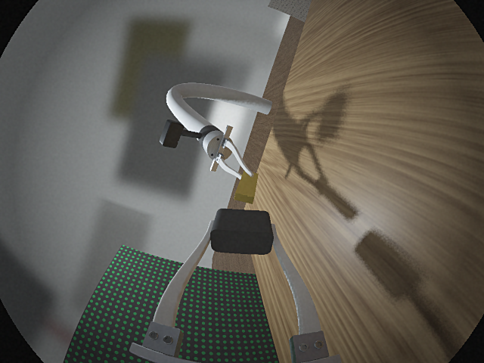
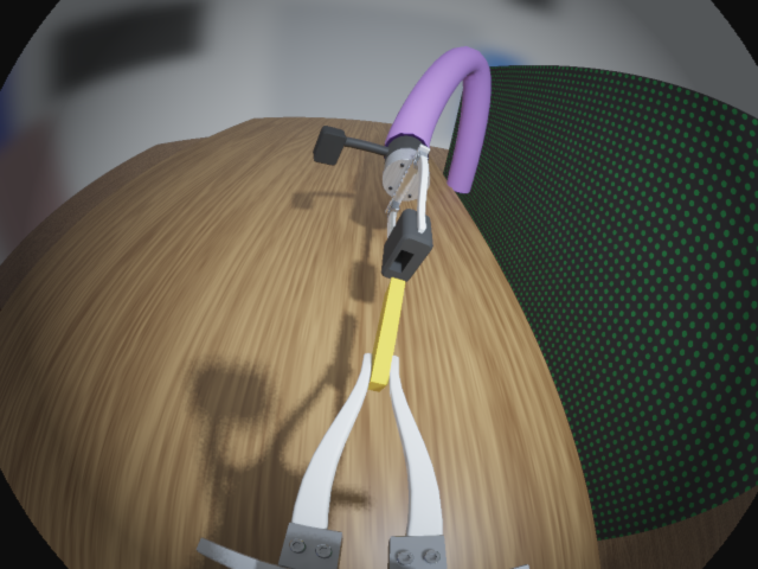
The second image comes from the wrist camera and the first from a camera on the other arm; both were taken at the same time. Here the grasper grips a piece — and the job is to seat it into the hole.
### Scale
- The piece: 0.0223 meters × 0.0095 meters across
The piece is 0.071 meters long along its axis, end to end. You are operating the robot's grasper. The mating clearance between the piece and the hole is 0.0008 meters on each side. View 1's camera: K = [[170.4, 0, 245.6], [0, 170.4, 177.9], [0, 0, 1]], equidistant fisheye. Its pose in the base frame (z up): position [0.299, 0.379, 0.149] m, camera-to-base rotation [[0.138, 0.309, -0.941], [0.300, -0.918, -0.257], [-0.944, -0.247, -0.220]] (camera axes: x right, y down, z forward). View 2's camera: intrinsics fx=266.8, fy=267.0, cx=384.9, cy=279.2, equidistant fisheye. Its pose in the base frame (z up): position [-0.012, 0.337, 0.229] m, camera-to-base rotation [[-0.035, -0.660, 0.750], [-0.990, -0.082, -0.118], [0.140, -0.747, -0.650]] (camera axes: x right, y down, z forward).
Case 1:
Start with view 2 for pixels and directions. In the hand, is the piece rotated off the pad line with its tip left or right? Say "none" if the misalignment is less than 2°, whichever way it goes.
Right
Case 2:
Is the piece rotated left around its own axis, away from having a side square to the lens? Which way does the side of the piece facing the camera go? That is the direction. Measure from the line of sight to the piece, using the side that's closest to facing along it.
No
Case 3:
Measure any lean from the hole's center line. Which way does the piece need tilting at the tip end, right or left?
Left
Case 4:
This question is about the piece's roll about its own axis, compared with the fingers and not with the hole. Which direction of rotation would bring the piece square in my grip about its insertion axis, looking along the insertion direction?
Counterclockwise
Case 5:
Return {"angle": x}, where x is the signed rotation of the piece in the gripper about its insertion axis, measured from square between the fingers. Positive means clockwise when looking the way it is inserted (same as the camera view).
{"angle": 11}
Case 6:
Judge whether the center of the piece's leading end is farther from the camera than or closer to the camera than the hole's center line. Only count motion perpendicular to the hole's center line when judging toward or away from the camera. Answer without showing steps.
Closer
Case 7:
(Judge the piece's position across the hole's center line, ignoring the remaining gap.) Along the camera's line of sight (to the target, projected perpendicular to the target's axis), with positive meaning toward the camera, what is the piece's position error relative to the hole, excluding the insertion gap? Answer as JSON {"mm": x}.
{"mm": 3}
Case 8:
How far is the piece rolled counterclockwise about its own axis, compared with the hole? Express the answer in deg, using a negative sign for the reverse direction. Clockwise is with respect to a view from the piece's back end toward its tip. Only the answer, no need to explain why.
9
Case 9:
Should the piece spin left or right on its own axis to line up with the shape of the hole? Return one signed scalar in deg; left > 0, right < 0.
-9
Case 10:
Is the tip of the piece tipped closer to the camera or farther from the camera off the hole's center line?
Closer
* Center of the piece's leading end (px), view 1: (244, 198)
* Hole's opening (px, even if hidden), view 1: (243, 216)
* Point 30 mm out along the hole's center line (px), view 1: (244, 202)
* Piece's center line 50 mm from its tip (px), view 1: (249, 180)
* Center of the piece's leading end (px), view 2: (394, 288)
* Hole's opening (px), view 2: (401, 261)
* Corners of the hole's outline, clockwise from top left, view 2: (401, 249), (414, 254), (401, 273), (389, 269)
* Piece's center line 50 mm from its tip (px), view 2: (381, 354)
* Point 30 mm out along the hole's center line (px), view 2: (400, 291)
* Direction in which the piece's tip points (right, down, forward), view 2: [0.17, -0.79, 0.60]
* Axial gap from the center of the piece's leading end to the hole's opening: 30 mm
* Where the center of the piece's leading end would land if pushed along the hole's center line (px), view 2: (396, 259)
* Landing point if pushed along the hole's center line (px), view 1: (243, 212)
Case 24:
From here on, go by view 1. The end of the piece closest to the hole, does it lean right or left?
It leans left.
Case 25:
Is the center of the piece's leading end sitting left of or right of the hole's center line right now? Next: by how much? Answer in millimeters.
Left, 1 mm
